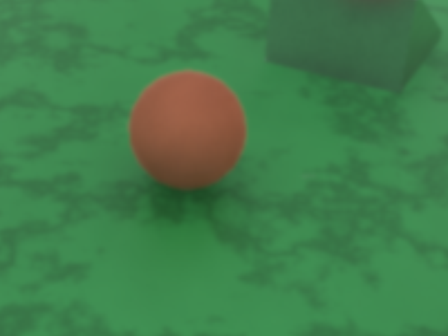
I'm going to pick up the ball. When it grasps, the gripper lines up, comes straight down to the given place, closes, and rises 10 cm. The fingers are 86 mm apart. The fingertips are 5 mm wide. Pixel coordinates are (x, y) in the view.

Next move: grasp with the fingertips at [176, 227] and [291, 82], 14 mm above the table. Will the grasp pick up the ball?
No.
